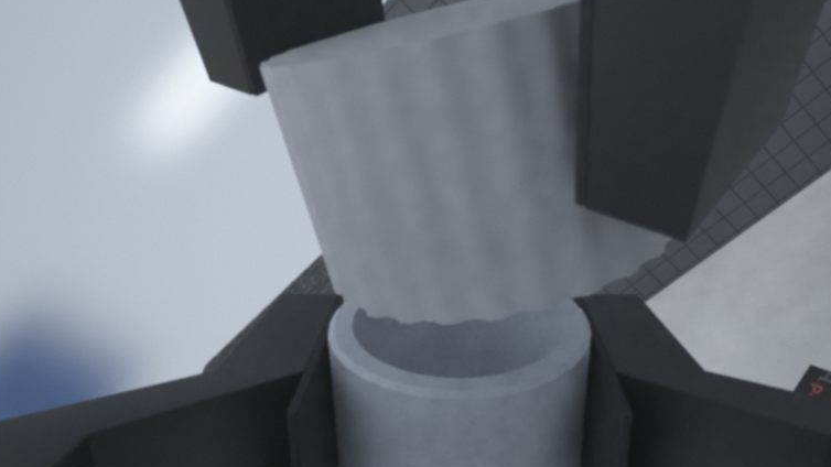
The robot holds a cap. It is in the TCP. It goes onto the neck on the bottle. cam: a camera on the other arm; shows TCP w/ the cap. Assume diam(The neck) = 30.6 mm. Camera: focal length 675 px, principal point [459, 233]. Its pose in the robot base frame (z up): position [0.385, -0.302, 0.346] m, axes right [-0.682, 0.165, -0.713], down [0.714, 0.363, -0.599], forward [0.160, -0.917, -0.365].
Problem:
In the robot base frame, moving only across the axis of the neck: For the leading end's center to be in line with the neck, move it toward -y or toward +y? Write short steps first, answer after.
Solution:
Move to the right ≈ -4.7 mm, along [-0.68, 0.20, -0.71]
Move further from the camera ≈ 3.1 mm, along [-0.14, -0.98, -0.14]
y: -4.7 × 0.2 + 3.1 × -0.98 = -4.0 mm
Final answer: -y
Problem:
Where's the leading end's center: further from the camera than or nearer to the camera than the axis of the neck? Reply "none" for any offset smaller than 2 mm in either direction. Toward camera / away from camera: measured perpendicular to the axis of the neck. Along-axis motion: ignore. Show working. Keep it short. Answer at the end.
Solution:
Leading end at [502, 231], neck at [459, 317]
Gap along the axis ≈ 12.3 mm
Pushed straight on, it lands at [499, 331]
Its miss has a component of 13.0 px nearer to the camera
Scale that way ≈ 4.25 px/mm
Offset = 13.0 / 4.25 = 3.1 mm
Final answer: nearer
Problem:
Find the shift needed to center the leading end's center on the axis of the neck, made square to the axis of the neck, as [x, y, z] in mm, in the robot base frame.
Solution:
[2.8, -3.9, 2.9]
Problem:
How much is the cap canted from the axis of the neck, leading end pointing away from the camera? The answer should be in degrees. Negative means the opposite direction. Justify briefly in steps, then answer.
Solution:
If it were straight, the cap would be seen about 69° from end-on
It's seen about 68° from end-on
Its rear end leans 69 - 68 = 1° nearer to the camera, so its leading end points further from the camera
Final answer: +1
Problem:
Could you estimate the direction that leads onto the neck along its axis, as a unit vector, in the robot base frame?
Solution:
[0.72, 0.00, -0.69]
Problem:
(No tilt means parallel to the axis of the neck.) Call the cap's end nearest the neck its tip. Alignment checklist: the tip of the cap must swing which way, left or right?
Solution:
left
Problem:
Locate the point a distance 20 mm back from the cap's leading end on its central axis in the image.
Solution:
[460, 43]
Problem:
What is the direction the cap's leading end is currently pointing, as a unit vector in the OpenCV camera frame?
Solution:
[0.22, 0.90, 0.36]
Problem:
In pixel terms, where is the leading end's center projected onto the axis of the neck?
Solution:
[459, 220]
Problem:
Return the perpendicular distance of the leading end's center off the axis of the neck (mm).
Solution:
5.6 mm
